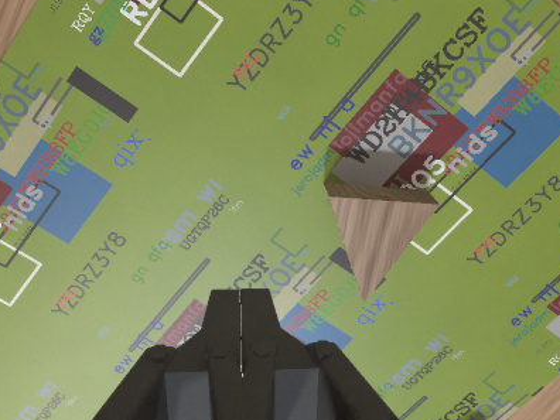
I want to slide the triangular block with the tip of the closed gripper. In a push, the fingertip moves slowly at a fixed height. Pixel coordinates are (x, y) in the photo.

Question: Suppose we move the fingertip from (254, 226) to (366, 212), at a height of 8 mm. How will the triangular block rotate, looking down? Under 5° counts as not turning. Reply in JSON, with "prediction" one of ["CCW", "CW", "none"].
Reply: {"prediction": "CW"}

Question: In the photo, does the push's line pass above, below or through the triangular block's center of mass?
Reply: Above it
